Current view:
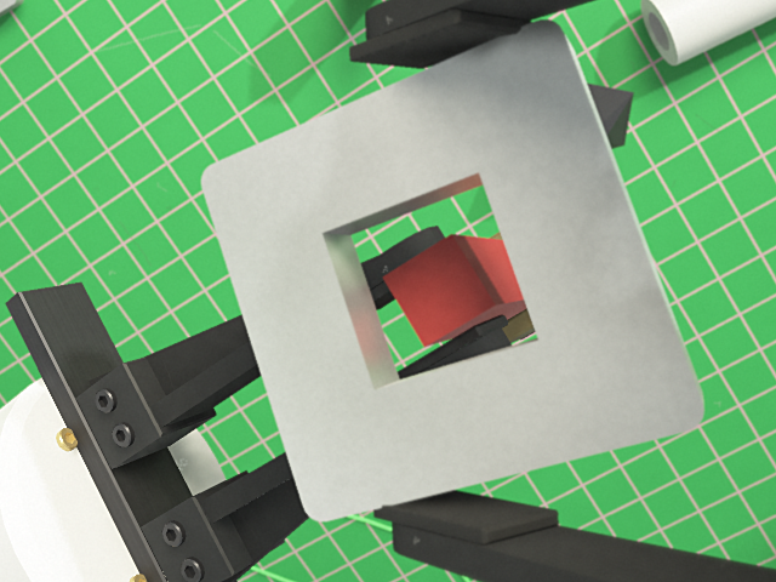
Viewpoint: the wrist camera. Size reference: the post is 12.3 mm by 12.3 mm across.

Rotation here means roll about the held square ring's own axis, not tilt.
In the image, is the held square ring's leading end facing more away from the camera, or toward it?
away

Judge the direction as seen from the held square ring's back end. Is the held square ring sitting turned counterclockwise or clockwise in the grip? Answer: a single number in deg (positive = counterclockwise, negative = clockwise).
16

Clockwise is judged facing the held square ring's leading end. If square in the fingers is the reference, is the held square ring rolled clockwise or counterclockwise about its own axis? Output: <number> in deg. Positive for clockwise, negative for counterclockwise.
16

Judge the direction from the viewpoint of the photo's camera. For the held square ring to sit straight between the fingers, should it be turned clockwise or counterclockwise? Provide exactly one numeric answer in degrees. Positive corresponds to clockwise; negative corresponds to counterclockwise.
16

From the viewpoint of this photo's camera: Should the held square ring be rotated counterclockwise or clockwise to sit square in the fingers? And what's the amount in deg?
clockwise, 16°
